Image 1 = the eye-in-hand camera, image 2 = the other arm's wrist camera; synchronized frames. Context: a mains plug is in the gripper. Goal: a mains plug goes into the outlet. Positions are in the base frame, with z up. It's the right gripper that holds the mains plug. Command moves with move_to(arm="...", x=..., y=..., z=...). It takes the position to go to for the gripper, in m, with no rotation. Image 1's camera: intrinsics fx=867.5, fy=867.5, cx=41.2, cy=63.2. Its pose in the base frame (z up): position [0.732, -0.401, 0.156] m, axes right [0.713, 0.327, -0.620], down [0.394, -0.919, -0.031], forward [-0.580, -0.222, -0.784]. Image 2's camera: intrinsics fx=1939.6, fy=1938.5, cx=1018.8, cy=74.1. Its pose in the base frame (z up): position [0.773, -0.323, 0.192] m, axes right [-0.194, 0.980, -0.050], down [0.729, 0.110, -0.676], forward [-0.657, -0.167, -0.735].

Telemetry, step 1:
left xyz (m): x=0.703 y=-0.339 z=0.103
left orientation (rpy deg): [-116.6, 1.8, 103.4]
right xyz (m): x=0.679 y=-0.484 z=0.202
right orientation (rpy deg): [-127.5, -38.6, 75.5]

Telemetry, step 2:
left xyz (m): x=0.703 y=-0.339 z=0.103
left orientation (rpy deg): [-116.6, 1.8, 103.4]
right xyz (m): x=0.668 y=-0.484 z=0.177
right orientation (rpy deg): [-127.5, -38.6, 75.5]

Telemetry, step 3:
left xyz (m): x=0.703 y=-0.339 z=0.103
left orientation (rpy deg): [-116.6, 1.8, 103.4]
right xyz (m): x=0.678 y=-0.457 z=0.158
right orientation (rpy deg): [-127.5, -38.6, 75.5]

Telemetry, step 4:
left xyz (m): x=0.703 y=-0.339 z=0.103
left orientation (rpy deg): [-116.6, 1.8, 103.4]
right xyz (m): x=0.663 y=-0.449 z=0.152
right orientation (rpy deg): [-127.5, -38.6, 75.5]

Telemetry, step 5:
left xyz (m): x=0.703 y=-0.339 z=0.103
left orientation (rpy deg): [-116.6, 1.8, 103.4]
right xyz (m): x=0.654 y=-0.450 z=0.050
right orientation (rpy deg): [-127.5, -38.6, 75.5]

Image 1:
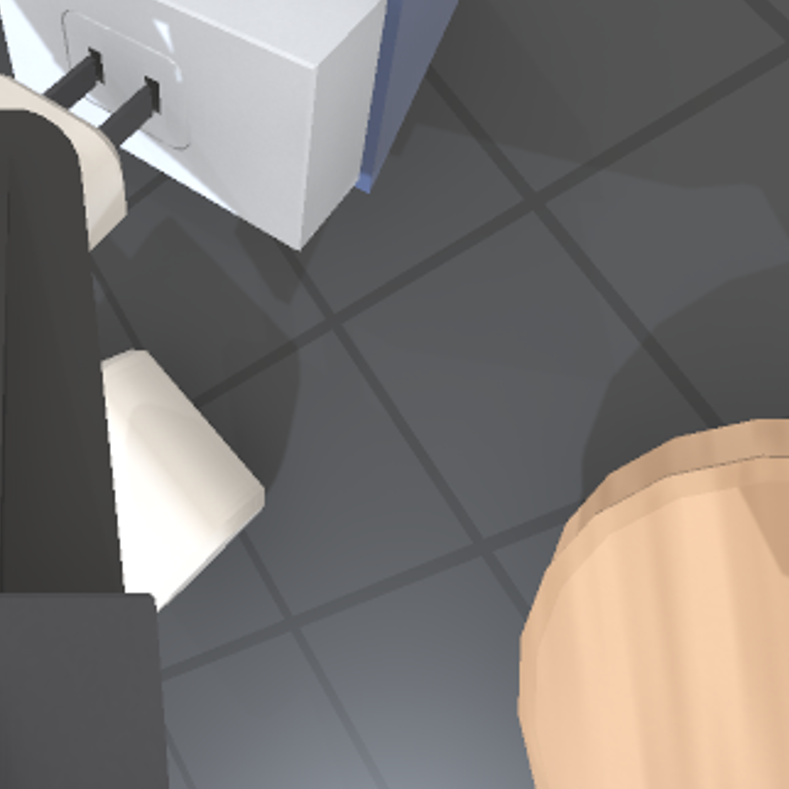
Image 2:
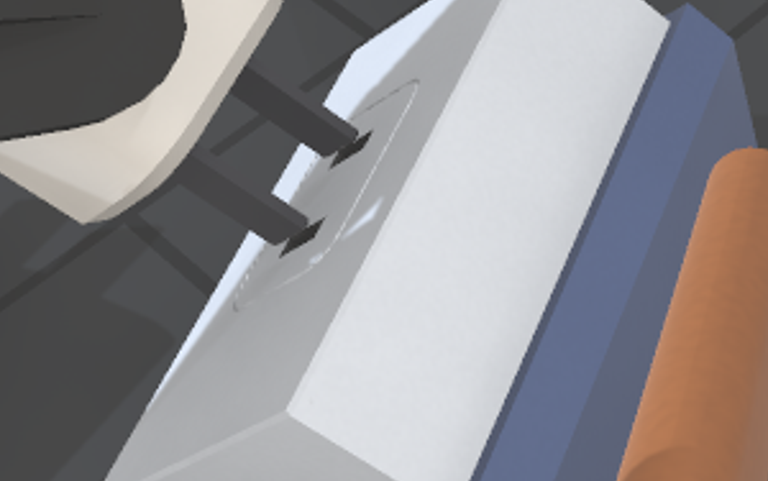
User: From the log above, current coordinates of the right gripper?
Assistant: x=0.654 y=-0.450 z=0.050

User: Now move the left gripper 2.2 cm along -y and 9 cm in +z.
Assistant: move_to(arm="left", x=0.703, y=-0.361, z=0.193)

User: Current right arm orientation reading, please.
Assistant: [-127.5, -38.6, 75.5]

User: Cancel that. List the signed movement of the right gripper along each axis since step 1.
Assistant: x=-0.025 y=0.034 z=-0.152
